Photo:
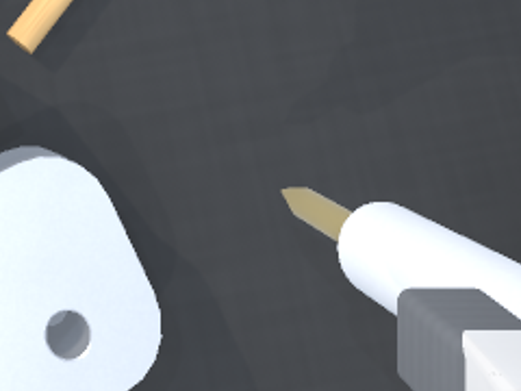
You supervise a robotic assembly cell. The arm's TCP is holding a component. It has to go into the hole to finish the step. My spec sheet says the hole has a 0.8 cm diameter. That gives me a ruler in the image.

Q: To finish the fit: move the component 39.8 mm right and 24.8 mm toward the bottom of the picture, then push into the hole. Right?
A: Not yet. That move goes the wrong way. Swing the component's back end 7° toward the top of the picture, pivoting on its tip. Move the component 39.8 mm left and 24.8 mm toward the bottom of the picture. Then slide it straight in.
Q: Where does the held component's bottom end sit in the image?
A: (283, 190)
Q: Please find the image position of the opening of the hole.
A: (68, 335)
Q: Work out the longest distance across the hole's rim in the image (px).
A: 49 px
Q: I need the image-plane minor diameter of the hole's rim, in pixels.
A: 44 px
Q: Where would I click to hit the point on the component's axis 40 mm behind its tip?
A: (417, 269)
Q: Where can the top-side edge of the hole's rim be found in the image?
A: (67, 311)
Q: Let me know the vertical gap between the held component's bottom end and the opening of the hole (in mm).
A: 3.5 mm
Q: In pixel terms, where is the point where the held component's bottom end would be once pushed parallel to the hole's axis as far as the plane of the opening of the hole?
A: (275, 188)
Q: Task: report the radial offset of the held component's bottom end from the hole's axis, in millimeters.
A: 46.9 mm
